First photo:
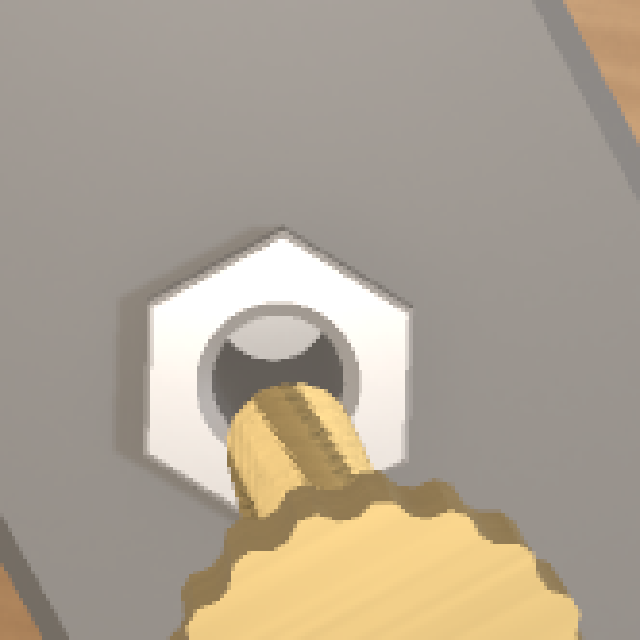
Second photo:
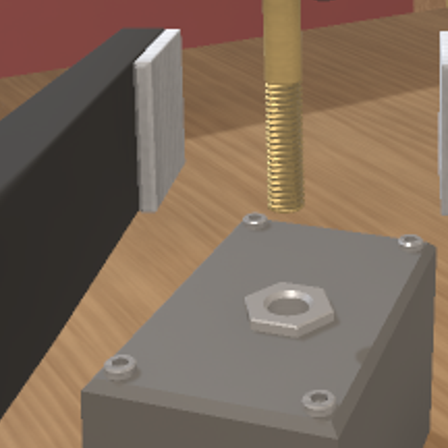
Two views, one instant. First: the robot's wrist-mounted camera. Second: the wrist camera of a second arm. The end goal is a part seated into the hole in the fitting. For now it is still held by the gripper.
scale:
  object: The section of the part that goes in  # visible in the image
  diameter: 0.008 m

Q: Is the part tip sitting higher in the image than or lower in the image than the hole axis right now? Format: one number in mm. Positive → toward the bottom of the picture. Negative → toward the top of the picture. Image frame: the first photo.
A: 0

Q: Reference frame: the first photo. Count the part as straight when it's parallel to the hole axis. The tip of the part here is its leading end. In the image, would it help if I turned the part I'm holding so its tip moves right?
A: Yes

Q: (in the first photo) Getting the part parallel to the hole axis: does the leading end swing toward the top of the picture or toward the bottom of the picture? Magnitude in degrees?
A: Down, 1°
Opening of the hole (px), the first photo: (278, 383)
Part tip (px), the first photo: (290, 445)
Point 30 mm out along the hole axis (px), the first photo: (284, 483)
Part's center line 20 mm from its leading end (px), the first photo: (320, 531)
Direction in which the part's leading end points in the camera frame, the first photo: [-0.11, -0.10, 0.99]
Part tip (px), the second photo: (286, 207)
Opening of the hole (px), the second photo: (288, 302)
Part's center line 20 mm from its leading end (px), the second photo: (284, 115)
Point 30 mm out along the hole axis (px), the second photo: (289, 171)
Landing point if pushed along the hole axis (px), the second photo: (285, 302)
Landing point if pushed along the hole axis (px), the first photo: (285, 376)
